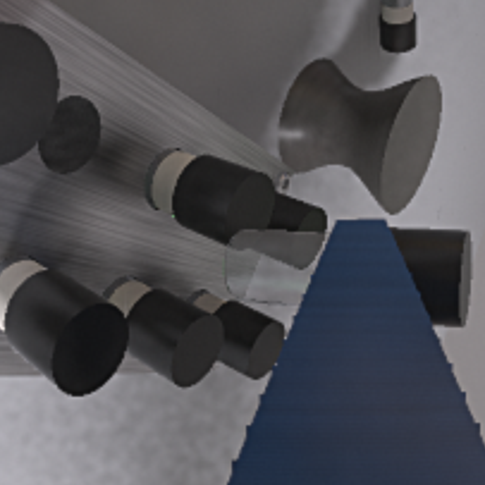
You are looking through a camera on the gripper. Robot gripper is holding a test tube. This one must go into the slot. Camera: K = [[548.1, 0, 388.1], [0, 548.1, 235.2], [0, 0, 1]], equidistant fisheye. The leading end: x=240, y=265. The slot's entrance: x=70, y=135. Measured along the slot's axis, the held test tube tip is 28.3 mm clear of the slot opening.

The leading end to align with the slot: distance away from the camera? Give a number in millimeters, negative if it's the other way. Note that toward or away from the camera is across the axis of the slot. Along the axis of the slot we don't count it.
-28

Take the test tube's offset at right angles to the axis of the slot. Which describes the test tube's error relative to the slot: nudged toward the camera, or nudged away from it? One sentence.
It's nudged away from the camera.

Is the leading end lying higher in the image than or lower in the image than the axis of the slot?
lower
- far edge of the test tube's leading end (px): x=254, y=270
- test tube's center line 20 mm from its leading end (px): x=337, y=271
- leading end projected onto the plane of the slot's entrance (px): x=141, y=219
